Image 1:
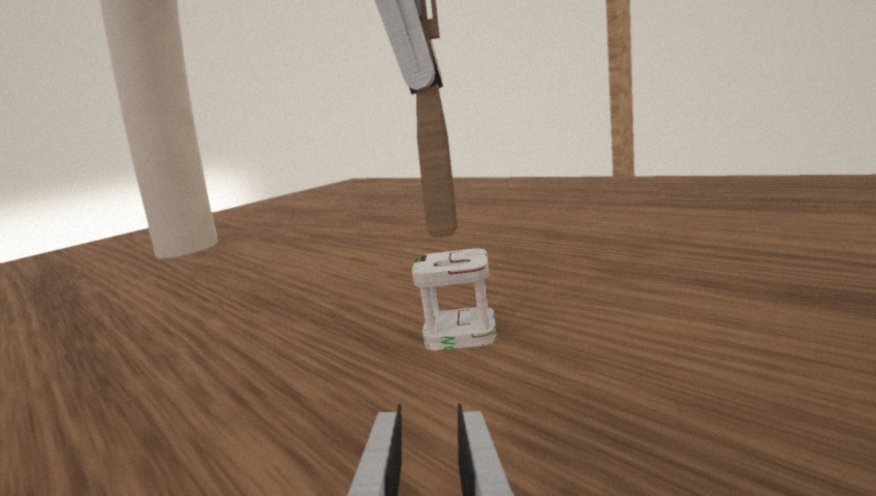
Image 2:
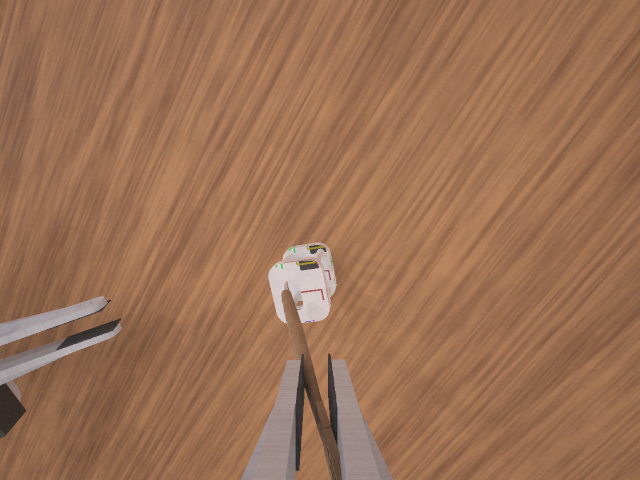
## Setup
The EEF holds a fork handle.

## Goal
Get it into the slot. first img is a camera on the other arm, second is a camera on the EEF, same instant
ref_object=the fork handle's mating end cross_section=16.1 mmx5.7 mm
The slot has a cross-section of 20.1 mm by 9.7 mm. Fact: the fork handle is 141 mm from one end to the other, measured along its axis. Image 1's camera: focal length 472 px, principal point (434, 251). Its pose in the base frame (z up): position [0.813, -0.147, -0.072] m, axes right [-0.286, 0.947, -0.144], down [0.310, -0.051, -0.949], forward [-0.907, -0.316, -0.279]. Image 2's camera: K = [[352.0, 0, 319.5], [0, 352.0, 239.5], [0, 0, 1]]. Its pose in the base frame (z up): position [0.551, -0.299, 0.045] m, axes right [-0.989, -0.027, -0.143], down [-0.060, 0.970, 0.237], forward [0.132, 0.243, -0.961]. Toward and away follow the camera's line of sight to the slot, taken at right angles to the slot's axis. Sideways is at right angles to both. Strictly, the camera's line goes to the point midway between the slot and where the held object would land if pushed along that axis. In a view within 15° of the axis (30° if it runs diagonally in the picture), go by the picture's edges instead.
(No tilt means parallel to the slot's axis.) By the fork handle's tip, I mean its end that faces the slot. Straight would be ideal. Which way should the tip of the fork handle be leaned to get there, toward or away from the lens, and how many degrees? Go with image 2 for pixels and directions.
Toward the lens, 12.2°
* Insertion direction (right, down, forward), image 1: [0.14, 0.95, 0.28]
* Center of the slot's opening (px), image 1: (451, 262)

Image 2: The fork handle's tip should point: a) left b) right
b

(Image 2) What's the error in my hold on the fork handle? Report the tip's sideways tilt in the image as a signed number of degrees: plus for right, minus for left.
-15.2°

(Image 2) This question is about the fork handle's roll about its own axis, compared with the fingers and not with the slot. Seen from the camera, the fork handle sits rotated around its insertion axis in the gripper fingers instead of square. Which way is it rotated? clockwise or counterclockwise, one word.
counterclockwise

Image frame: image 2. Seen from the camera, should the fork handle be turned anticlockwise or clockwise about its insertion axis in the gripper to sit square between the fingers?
Clockwise
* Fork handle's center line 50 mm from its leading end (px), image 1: (432, 139)
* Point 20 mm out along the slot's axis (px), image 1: (446, 224)
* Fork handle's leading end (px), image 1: (442, 236)
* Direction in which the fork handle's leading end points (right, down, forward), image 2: [-0.19, -0.18, 0.97]

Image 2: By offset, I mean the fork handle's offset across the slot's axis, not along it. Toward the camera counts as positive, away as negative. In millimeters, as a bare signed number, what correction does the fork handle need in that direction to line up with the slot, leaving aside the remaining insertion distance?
-2.1

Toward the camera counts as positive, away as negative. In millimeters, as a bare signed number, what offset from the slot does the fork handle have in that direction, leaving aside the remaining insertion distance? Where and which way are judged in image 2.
2.1
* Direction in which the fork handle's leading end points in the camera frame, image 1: [0.10, 0.99, -0.05]
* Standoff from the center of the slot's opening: 1.42 cm
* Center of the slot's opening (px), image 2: (293, 295)

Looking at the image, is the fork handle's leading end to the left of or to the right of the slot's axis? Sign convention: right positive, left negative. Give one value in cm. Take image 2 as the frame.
-0.17

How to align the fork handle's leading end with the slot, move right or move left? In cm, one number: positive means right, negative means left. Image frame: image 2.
0.17
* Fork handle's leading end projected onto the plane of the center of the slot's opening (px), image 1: (446, 262)
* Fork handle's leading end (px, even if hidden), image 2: (287, 300)
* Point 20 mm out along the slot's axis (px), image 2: (285, 309)
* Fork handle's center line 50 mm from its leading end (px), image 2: (299, 342)
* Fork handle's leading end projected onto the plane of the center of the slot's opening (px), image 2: (292, 291)

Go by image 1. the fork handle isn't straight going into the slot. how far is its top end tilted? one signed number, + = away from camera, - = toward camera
+19.3°

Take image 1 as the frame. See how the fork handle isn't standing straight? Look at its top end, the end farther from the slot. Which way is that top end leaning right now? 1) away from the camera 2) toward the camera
1
